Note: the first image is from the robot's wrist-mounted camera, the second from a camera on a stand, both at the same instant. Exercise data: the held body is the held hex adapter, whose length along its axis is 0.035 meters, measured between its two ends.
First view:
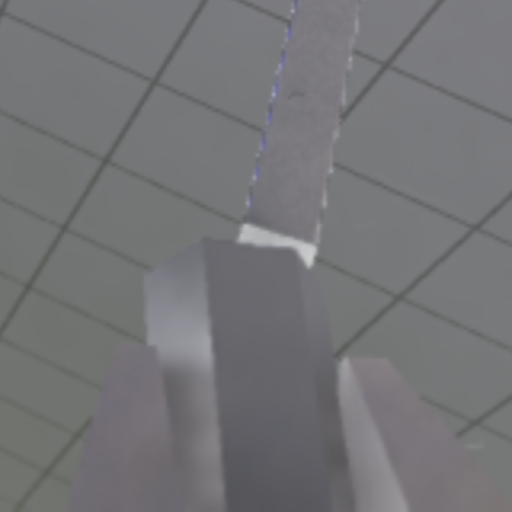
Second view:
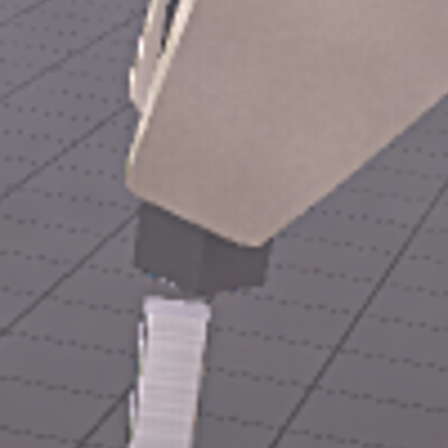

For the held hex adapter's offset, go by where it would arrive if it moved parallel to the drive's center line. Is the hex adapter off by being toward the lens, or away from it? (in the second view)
Away from the lens, 3 mm.
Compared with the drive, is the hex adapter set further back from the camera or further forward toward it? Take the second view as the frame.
Further back
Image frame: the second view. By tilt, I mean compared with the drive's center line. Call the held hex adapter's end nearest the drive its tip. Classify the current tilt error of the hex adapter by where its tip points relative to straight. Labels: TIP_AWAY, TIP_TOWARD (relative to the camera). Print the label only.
TIP_AWAY
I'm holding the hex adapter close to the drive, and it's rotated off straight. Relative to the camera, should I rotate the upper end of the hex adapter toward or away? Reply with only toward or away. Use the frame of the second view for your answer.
away
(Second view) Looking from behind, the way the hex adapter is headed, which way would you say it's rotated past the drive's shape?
Counterclockwise.
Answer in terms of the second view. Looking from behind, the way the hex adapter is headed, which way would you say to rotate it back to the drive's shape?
Clockwise.
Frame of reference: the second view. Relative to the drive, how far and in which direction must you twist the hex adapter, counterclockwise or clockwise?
Twist it 26.6° clockwise.
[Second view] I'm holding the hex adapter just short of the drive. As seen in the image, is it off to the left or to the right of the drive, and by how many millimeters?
To the right, 2 mm
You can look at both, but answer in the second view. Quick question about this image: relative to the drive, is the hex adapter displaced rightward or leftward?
It's displaced rightward.
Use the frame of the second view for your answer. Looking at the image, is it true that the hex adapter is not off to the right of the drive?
No
